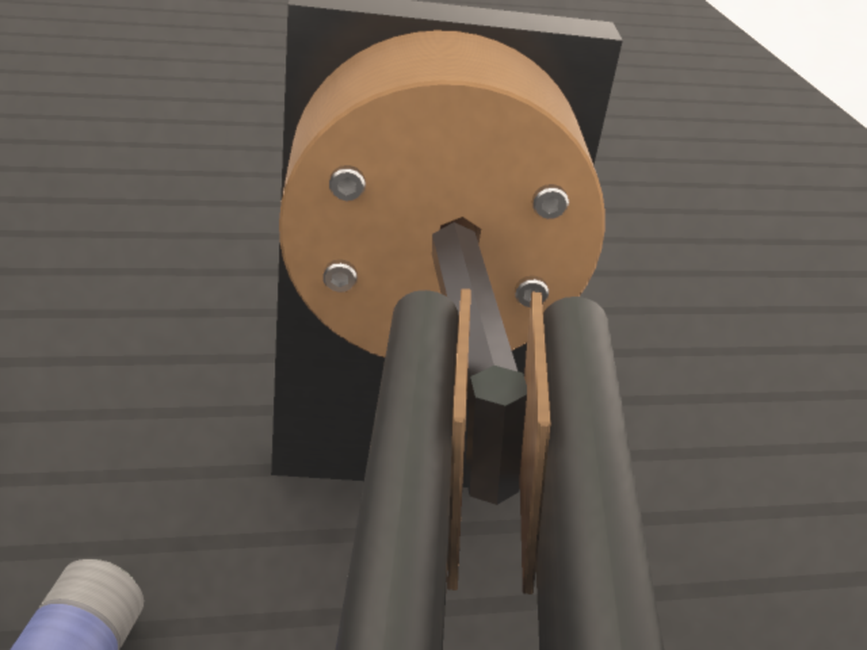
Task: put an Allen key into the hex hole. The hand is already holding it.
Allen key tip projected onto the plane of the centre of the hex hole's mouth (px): [449, 208]
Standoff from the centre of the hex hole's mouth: 9.7 mm
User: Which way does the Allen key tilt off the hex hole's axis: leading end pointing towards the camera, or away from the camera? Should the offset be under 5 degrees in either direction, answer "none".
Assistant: none
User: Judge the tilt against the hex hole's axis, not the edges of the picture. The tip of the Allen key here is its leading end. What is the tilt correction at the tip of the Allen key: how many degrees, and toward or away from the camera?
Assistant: 3° away from the camera
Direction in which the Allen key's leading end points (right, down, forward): [-0.13, -0.60, 0.79]
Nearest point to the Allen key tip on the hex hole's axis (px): [463, 271]
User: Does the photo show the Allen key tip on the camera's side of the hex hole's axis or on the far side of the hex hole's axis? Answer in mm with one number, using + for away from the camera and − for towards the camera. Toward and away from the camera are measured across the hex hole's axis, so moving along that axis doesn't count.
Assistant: -5.0
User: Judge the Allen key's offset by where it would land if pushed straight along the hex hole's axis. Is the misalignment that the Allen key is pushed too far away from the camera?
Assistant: No
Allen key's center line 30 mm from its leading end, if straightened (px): [465, 375]
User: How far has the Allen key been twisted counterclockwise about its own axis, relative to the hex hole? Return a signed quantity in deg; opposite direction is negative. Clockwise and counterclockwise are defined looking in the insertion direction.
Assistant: 6
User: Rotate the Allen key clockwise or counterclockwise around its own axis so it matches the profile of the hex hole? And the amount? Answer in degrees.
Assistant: Clockwise, 6 degrees
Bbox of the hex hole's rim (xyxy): [437, 217, 481, 256]
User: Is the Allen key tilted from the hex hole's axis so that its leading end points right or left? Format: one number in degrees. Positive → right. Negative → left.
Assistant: -5
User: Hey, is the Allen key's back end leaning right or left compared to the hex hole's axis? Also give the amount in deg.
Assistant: Right, 5 degrees
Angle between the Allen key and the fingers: 12 degrees
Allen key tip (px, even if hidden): [452, 241]
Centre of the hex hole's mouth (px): [459, 237]
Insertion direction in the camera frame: [-0.03, -0.57, 0.82]
